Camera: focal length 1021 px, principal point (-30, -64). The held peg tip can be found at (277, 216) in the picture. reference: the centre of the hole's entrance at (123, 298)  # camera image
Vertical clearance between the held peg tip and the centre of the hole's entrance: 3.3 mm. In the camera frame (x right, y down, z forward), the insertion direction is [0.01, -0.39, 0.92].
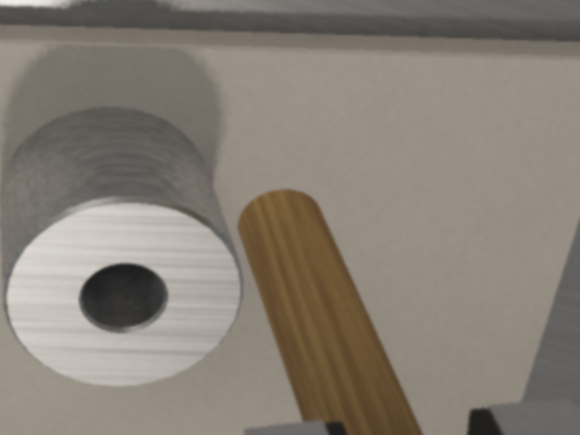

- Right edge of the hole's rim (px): (163, 288)
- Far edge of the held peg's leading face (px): (283, 240)
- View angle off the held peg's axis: 44 degrees
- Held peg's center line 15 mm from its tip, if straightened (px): (341, 366)
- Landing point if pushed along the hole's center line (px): (266, 190)
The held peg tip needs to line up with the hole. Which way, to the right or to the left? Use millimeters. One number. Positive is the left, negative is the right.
14
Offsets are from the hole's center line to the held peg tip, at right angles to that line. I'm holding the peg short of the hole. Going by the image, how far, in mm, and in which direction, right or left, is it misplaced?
14 mm, right
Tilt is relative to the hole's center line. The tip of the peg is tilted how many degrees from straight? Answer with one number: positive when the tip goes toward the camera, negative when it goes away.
+3°
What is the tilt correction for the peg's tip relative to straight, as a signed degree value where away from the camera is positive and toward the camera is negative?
+3°
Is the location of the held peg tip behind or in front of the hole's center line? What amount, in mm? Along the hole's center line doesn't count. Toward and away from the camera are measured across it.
In front, 7 mm
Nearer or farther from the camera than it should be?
nearer
